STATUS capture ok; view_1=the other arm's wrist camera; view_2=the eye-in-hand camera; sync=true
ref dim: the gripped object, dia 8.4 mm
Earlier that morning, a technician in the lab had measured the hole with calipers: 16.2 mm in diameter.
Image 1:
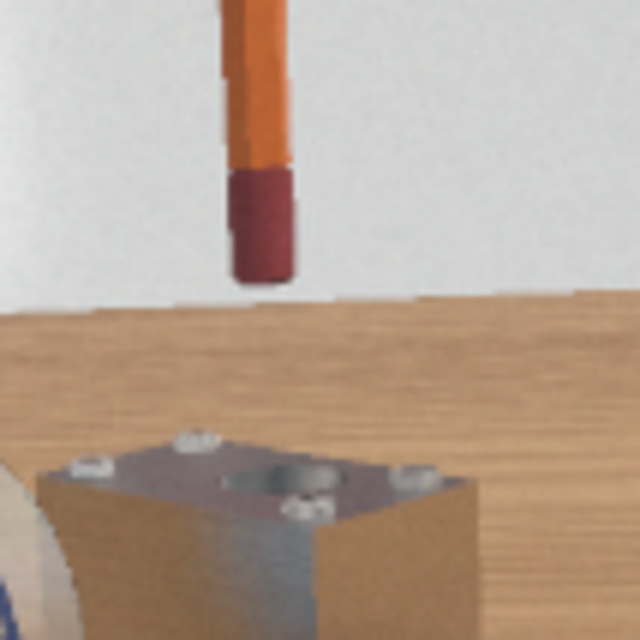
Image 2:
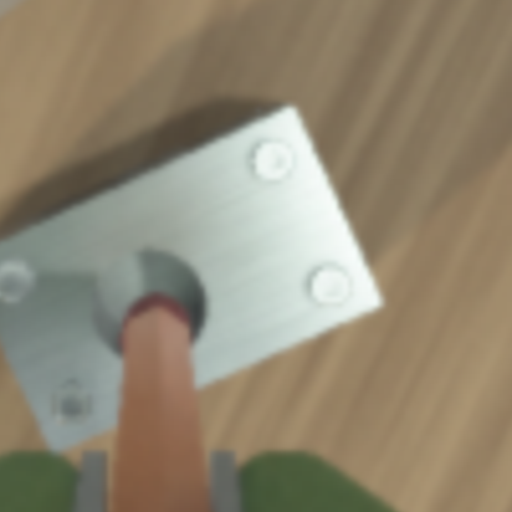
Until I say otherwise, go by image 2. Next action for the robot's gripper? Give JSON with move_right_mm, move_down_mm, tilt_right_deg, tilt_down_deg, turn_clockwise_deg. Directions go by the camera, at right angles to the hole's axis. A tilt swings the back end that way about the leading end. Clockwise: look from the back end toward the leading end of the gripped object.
{"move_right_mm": -0.9, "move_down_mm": 1.1, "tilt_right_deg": 0, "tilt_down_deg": 0, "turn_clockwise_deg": 0}
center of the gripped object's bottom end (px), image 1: [264, 283]
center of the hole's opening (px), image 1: [282, 479]
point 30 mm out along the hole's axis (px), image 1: [273, 242]
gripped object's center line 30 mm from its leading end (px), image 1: [254, 37]
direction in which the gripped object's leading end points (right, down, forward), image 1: [0.06, 0.97, 0.22]
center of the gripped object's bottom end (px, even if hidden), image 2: [155, 324]
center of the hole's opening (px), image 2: [149, 307]
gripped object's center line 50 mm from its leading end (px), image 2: [156, 392]
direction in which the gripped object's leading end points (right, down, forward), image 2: [0.00, -0.14, 0.99]
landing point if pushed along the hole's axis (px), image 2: [156, 299]
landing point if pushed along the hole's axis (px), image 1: [272, 479]
